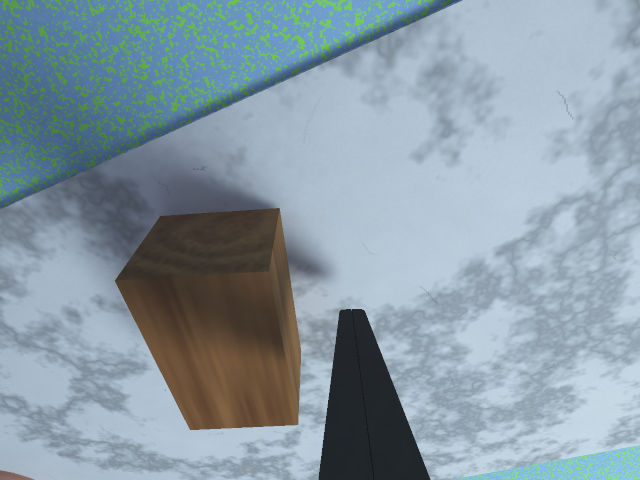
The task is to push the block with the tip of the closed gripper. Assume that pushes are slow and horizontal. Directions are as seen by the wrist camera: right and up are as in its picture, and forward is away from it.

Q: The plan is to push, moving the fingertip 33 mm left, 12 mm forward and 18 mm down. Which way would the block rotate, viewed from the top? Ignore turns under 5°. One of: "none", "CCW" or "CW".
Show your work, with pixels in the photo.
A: The push goes from (351, 313) to (262, 354).
In the photo, it goes mostly left.
The center of mass is at (232, 325). Projected to the push's height, it's at (234, 318).
The push's line passes below the center of mass.
Pushing left, below the center of mass, turns it clockwise.
Answer: CW
